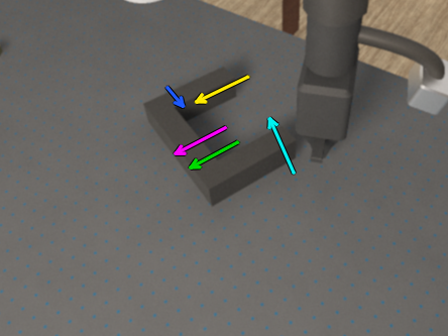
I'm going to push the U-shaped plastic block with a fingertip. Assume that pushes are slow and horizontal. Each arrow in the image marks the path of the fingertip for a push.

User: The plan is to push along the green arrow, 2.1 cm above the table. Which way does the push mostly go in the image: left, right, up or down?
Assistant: left

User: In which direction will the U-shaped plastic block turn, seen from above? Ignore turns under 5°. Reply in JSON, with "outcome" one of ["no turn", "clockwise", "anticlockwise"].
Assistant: {"outcome": "clockwise"}
